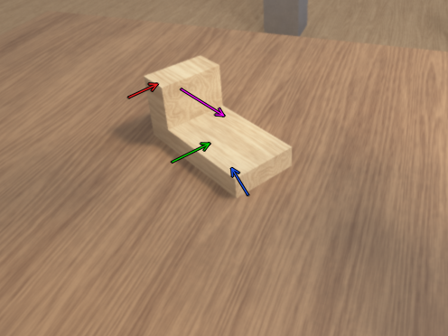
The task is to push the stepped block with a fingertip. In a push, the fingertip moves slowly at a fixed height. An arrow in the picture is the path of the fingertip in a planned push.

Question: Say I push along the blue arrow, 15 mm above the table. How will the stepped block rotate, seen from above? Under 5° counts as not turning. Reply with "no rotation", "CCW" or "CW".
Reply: no rotation

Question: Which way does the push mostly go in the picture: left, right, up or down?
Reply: up

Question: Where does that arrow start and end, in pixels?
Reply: From (248, 194) to (231, 168)
